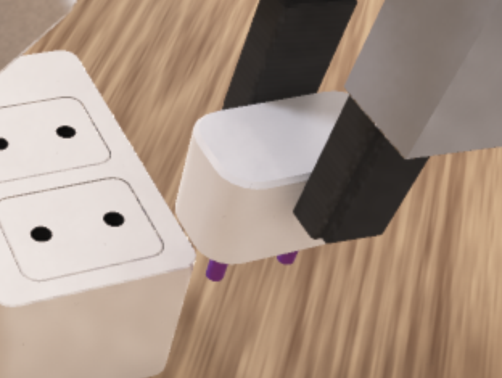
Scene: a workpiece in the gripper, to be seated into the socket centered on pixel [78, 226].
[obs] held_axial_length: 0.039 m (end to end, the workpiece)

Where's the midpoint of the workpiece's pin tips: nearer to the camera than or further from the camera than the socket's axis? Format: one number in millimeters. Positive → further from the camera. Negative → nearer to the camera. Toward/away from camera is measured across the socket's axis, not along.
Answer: -2.3
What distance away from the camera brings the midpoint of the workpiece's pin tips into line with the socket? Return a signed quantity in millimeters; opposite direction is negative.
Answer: 2.3
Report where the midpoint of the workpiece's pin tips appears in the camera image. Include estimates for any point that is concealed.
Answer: (250, 267)
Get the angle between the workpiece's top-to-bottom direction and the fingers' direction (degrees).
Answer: 5
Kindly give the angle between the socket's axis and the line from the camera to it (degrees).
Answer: 46
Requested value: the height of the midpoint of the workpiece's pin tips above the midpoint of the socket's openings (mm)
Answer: 1.0
